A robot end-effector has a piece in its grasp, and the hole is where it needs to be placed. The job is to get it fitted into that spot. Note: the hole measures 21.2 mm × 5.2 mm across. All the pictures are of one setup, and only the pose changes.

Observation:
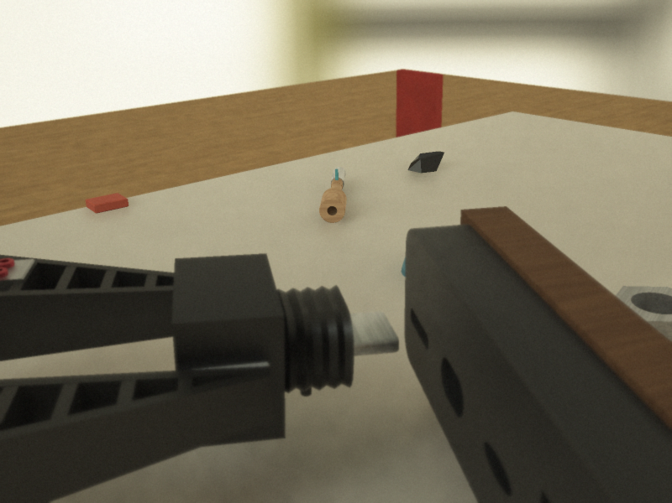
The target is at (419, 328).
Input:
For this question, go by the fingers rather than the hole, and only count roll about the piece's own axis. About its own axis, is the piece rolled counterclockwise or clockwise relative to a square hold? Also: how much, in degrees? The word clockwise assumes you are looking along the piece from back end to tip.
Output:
0°
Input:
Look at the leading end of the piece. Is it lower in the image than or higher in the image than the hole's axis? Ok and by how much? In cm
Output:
0.00 cm
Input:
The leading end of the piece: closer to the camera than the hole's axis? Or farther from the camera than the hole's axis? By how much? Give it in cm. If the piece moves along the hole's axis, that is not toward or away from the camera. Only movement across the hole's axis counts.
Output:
0.00 cm
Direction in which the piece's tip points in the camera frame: [0.98, -0.05, 0.19]

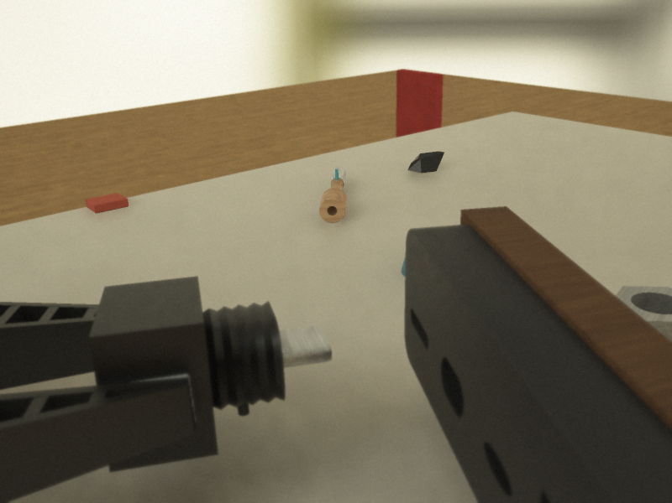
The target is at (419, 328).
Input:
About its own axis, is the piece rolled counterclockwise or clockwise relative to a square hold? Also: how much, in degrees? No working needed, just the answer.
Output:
0°
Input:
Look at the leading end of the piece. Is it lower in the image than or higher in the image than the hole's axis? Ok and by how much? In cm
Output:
0.16 cm lower
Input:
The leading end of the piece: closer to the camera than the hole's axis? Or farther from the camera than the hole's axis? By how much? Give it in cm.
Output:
0.09 cm farther
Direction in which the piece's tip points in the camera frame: [0.97, -0.11, 0.20]

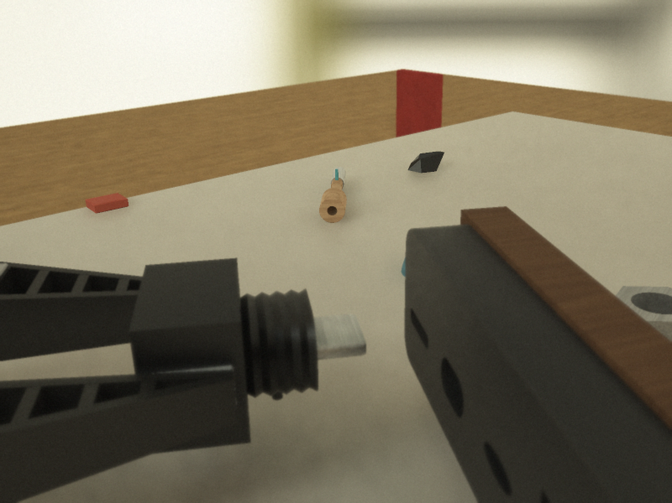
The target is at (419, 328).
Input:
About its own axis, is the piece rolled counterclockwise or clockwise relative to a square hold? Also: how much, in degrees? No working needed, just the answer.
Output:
0°
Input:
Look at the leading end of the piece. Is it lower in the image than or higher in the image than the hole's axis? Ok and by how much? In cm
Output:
0.01 cm higher
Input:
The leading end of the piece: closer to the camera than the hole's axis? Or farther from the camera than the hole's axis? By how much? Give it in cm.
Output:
0.01 cm closer
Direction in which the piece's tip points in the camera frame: [0.99, -0.08, 0.13]

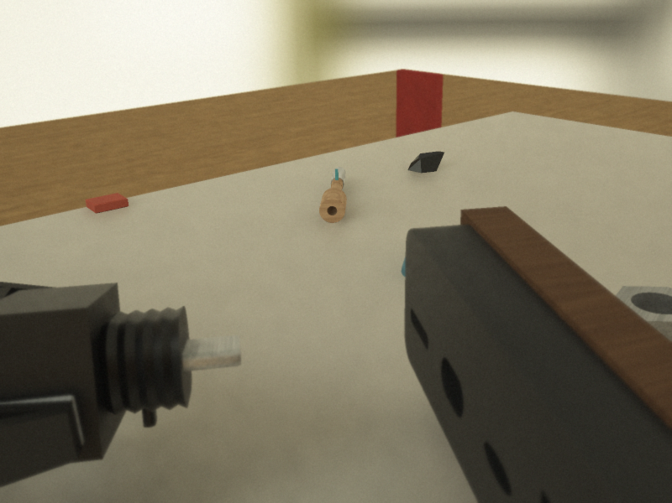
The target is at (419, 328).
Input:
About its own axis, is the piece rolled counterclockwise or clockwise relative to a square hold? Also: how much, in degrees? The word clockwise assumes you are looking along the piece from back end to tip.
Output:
16° counterclockwise
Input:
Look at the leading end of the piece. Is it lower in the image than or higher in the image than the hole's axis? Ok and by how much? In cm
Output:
0.13 cm lower
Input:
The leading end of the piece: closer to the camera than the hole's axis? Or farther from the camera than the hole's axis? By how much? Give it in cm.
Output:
1.21 cm closer
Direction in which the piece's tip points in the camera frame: [0.99, -0.08, 0.13]

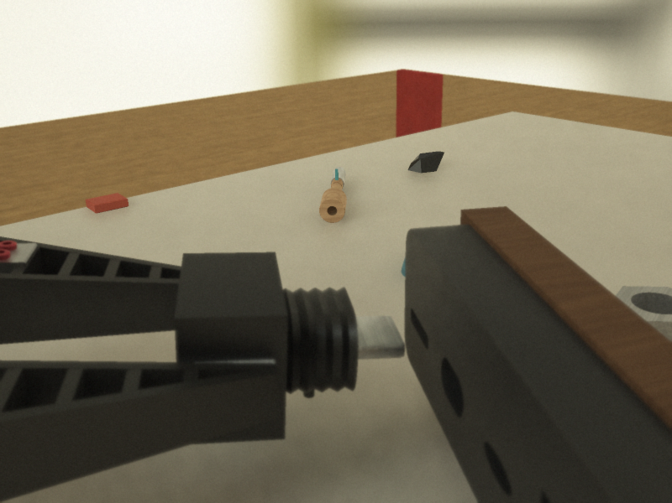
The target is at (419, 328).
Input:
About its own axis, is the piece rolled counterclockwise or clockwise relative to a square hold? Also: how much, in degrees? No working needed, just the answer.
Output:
0°
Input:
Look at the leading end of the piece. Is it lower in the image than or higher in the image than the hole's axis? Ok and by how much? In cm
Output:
0.16 cm lower
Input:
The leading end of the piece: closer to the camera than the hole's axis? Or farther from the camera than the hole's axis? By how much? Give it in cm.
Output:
0.31 cm closer
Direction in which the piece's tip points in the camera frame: [0.99, -0.01, 0.16]

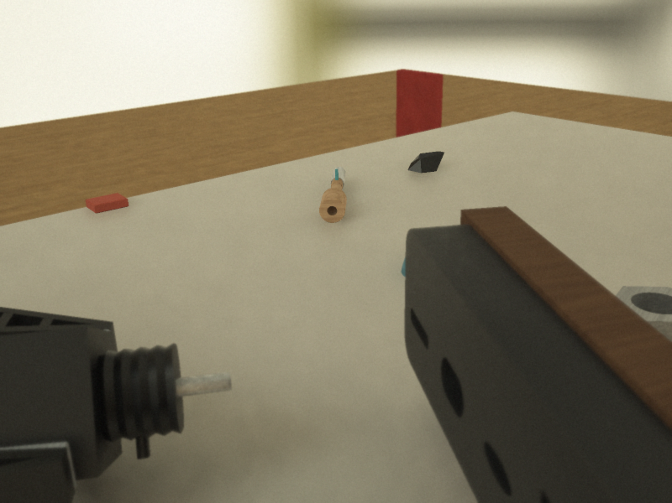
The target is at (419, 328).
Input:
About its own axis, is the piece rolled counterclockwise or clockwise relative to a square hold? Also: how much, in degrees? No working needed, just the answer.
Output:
30° counterclockwise
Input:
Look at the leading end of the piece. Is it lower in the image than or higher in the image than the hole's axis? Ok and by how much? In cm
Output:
1.02 cm lower
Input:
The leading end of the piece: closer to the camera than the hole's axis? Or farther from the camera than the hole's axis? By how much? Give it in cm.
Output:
0.02 cm closer
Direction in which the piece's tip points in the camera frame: [0.98, -0.09, 0.17]

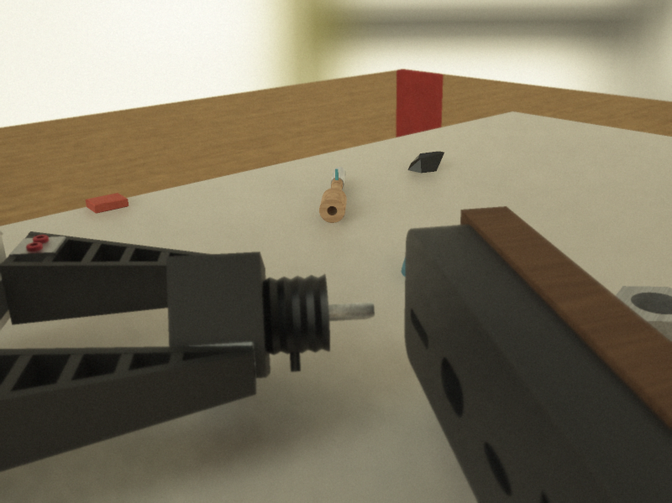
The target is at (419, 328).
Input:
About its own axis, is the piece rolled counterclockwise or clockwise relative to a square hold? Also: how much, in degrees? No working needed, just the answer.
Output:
30° counterclockwise
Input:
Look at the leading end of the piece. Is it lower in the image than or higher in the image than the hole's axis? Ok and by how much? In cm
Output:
0.71 cm higher
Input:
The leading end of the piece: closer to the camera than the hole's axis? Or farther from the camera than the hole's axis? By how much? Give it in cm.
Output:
2.17 cm farther
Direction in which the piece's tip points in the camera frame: [1.00, -0.05, 0.07]

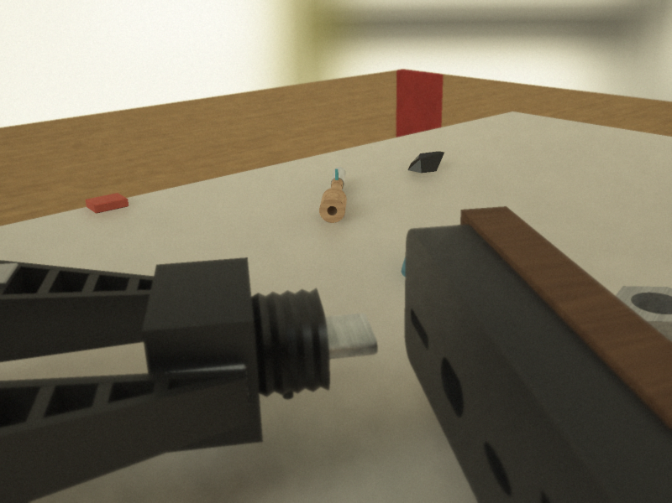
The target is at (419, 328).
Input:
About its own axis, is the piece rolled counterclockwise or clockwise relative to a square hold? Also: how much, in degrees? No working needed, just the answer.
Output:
0°
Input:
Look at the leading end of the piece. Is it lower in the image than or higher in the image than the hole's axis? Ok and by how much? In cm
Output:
0.00 cm
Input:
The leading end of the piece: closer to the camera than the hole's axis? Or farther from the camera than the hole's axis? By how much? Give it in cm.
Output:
0.00 cm
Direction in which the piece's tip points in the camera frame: [0.99, -0.08, 0.13]
